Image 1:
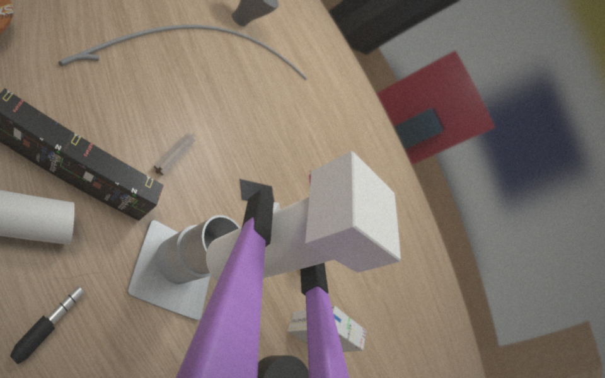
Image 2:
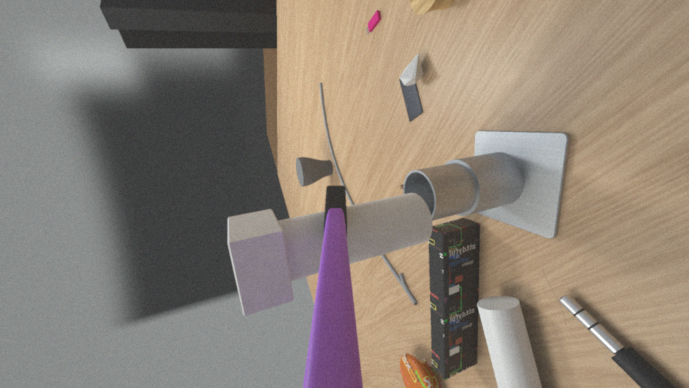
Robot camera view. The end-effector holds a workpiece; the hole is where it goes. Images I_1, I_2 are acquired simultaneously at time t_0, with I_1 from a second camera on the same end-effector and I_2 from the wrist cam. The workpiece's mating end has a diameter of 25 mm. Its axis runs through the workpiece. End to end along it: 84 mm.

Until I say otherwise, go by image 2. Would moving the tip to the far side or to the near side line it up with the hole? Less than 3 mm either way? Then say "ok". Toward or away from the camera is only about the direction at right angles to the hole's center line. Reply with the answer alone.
far side

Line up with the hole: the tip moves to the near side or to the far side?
far side

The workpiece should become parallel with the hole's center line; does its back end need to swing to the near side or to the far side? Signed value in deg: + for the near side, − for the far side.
0
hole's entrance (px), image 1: (224,240)
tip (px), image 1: (227,261)
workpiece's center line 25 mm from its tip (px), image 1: (259,250)
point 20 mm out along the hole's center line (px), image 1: (246,231)
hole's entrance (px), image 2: (418,196)
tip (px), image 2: (415,217)
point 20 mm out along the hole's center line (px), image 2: (387,203)
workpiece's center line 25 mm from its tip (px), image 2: (370,229)
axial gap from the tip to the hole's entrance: 0.0145 m
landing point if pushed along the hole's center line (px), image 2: (439,211)
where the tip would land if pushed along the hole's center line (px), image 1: (212,266)

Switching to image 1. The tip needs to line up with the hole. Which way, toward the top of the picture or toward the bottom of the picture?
up
